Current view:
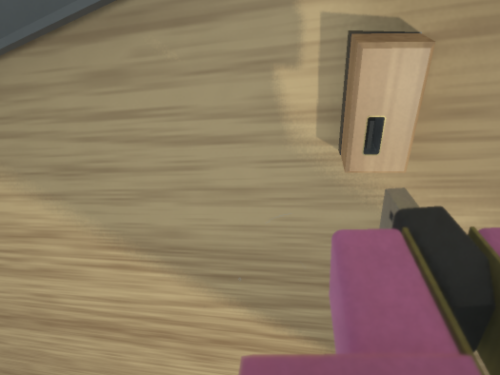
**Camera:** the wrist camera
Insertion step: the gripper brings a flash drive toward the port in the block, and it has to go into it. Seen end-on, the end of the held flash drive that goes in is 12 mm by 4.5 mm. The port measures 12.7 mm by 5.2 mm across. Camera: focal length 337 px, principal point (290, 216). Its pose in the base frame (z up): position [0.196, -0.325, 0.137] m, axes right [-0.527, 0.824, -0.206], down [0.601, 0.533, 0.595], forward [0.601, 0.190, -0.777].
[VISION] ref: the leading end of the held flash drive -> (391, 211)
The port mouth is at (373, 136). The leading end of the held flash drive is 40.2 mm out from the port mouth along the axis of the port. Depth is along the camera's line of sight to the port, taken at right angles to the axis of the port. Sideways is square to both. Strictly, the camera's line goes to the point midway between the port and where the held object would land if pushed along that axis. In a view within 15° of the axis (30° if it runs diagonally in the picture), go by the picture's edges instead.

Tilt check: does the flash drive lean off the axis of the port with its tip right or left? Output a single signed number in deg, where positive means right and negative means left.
-7
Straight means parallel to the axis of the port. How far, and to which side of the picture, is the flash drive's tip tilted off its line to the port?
7° to the left
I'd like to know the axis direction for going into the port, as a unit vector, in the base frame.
[0.11, -0.16, -0.98]
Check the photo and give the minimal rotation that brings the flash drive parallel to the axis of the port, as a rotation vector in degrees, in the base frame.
[3, 6, -1]
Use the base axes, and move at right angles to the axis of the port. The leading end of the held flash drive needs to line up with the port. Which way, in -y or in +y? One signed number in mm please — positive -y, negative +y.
-3
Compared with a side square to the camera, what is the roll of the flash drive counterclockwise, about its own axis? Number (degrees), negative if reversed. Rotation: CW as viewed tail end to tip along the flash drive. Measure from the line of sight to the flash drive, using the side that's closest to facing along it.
-33
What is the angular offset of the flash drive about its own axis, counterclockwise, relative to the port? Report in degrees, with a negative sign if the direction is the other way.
1
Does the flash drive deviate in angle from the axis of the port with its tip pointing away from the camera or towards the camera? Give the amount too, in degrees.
Away, 1 degree
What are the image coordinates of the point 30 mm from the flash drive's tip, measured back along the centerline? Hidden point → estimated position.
(457, 318)
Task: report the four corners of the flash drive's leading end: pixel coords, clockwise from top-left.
(384, 188), (405, 186), (397, 231), (378, 233)
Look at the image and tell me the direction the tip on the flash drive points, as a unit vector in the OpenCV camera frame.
[-0.08, -0.55, 0.83]
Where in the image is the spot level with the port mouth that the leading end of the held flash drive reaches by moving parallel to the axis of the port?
(362, 136)
